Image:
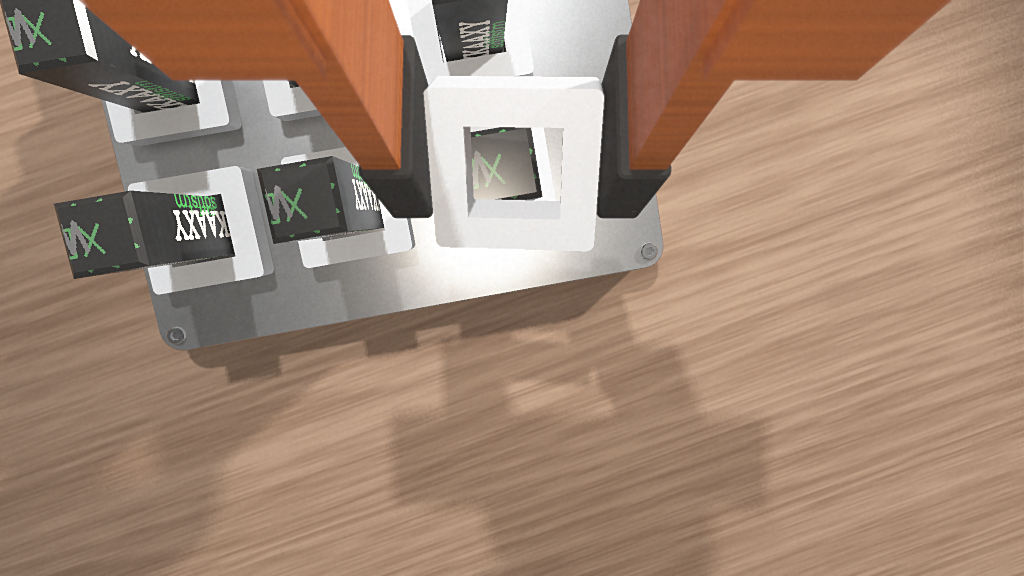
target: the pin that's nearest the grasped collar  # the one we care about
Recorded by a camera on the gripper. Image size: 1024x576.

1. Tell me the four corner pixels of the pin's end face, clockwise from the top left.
[462, 138], [525, 127], [536, 191], [474, 202]
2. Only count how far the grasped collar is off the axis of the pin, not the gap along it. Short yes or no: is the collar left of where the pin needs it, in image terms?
No
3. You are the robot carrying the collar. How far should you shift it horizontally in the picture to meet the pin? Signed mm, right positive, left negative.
-3.3 mm
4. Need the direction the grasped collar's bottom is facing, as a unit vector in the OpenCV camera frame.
[0.07, -0.53, 0.84]
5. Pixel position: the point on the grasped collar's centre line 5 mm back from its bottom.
[515, 166]
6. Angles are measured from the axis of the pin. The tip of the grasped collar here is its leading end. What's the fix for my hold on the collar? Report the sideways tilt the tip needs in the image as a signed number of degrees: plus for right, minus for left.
-7°
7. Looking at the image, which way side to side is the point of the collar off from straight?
Right
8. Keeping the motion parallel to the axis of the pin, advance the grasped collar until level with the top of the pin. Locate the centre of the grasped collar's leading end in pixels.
[514, 162]
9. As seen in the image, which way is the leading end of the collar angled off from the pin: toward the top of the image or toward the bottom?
top
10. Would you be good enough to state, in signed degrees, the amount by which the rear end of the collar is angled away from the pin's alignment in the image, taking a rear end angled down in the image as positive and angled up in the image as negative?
+25°
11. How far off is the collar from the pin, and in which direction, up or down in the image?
0.7 mm up
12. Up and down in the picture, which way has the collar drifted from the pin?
Up
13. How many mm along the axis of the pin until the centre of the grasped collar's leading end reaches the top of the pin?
Unclear when looking along the axis: probably 1 to 16 mm. A side view would help.
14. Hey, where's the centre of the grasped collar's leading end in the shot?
[516, 158]
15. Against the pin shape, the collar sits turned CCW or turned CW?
CW
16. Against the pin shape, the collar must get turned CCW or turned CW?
CCW
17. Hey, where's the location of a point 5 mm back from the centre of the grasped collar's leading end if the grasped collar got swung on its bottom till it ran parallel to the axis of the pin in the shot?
[517, 155]
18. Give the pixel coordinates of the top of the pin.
[499, 165]
